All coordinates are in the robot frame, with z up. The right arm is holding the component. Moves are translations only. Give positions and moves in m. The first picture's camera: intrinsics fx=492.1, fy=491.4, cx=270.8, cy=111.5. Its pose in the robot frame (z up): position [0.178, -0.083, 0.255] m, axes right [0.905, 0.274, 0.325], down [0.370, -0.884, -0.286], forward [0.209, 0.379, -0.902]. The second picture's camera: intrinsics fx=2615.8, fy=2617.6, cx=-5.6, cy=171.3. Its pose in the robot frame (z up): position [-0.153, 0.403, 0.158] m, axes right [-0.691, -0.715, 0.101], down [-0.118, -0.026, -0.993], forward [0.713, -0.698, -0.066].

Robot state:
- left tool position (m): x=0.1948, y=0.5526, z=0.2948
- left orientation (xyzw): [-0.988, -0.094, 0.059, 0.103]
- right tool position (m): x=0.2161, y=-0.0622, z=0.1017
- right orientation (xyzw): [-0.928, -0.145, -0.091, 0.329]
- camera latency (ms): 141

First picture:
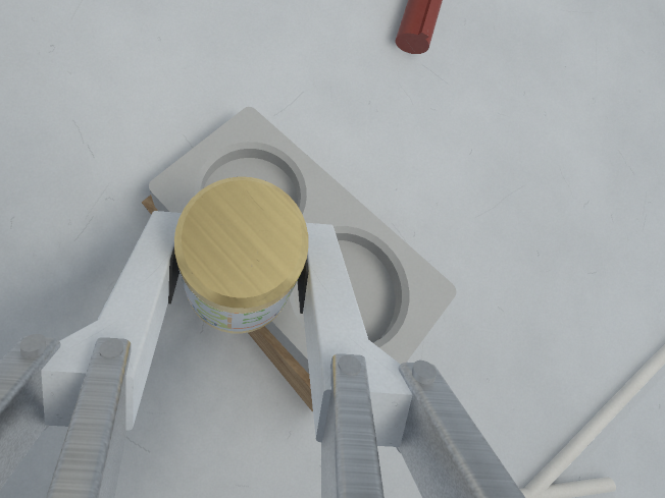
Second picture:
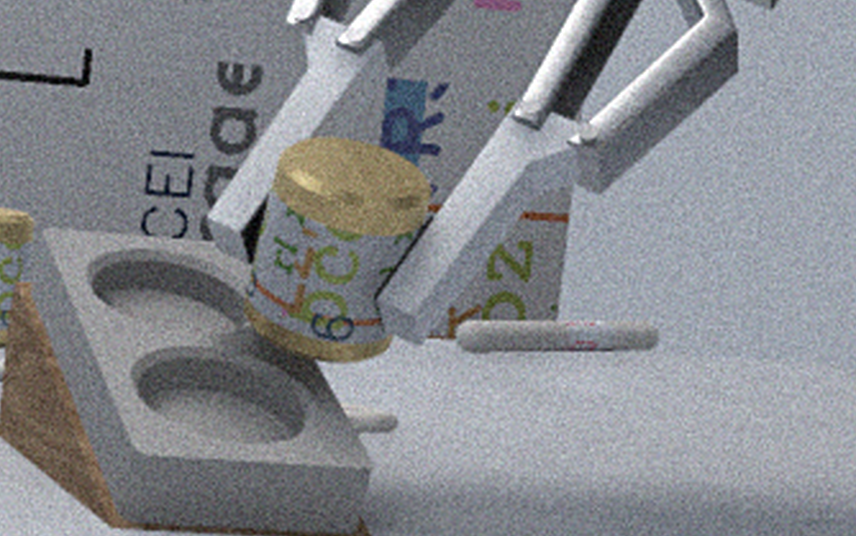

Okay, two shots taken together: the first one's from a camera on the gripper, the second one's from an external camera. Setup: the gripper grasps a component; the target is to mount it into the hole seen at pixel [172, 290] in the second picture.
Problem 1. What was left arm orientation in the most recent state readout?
[-0.988, -0.094, 0.059, 0.103]

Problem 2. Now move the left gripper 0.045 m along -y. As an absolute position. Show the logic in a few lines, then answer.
Now at x=0.1948, y=0.5526, z=0.2948
Move by x=0.0000, y=-0.0450, z=0.0000
x: 0.1948 + 0.0000 = 0.1948
y: 0.5526 - 0.0450 = 0.5076
z: 0.2948 + 0.0000 = 0.2948
Answer: x=0.1948, y=0.5076, z=0.2948
